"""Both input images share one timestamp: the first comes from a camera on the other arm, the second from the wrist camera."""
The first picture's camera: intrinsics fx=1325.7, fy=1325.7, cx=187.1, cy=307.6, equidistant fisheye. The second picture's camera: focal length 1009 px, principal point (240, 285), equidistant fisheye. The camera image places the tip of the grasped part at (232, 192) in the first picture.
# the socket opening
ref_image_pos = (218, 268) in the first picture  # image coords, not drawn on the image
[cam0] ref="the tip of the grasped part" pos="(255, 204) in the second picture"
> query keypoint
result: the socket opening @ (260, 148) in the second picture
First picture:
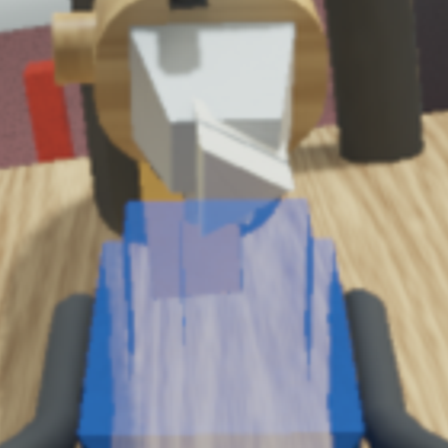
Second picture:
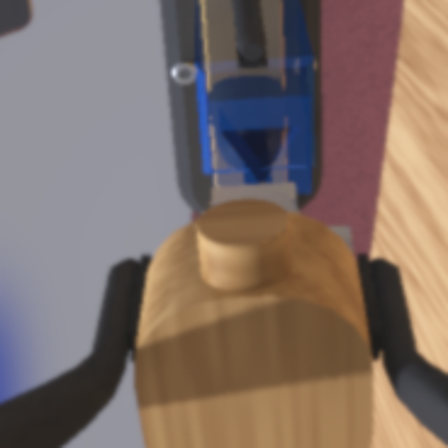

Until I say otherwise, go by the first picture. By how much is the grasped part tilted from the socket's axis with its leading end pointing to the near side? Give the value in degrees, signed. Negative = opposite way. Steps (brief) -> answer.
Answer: Leading end at (232, 192)
30 mm back along its center line: (209, 67)
If it were straight, that would be at (227, 77)
The difference has a component of 10.9 px to the near side
At about 7.53 px/mm, that's 10.9 / 7.53 = 1.4 mm
Its back end leans asin(1.4 / 30) = 3° that way, so its leading end points to the far side
Answer: -3
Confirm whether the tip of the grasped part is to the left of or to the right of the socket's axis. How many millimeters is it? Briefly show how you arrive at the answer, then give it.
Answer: Leading end at (232, 192), socket at (218, 268)
Gap along the axis ≈ 12.4 mm
Pushed straight in, it lands at (234, 254)
Its miss has a component of 16.6 px right
Scale that way ≈ 10.6 px/mm
Offset = 16.6 / 10.6 = 1.6 mm
Answer: Right, 1.6 mm
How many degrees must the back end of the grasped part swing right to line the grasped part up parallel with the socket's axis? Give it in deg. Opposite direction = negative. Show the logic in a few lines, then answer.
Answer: Leading end at (232, 192)
30 mm back along its center line: (209, 67)
If it were straight, that would be at (227, 77)
The difference has a component of 17.9 px left
At about 8.21 px/mm, that's 17.9 / 8.21 = 2.2 mm
Its back end leans asin(2.2 / 30) = 4° that way, so its leading end points right
Answer: 4
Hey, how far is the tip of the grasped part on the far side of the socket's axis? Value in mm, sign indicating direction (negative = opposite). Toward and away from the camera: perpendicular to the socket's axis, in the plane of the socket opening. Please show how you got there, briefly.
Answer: The first picture: leading end at (232, 192), socket at (218, 268)
The second picture: leading end at (255, 204), socket at (260, 148)
Let g be the gap along the axis, d the offset away from the first picture's camera, and s the offset to the right in the first picture
s ≈ 1.6 mm
In the first picture it looks 7.7 mm out along the axis: 0.52 g - 0.85 d + 0.01 s = 7.7
In the second picture it looks -1.7 mm across the axis (right is positive): 1.0 d - 0.07 s = -1.7
Solving: g = 12.2 mm, d = -1.6 mm
Answer: -1.6
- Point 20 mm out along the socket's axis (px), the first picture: (216, 172)
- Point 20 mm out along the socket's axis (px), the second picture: (269, 226)
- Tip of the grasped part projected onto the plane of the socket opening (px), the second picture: (250, 158)
